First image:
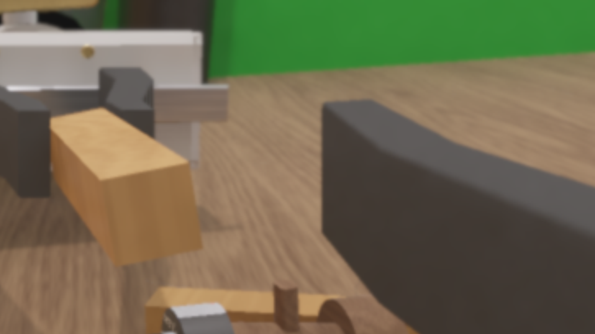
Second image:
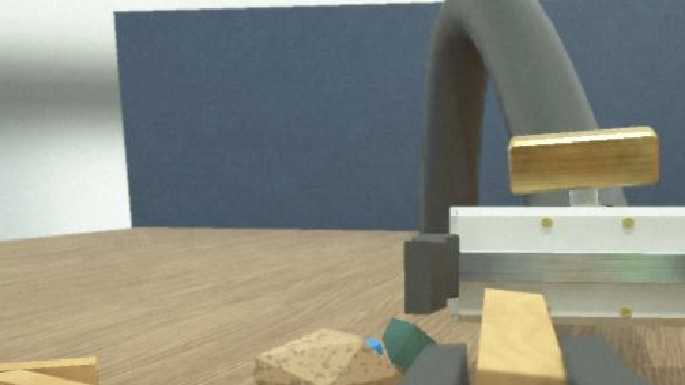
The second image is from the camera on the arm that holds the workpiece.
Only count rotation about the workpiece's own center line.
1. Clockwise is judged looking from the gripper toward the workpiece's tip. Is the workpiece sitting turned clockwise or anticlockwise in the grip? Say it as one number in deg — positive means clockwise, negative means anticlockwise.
+10

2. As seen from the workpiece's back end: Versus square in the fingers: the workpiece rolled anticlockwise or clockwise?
clockwise

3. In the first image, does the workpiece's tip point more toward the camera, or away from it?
toward

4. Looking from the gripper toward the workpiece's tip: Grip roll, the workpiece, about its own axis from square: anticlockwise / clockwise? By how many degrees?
10° clockwise

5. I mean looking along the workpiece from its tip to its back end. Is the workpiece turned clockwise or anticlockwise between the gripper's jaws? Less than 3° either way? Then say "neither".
anticlockwise
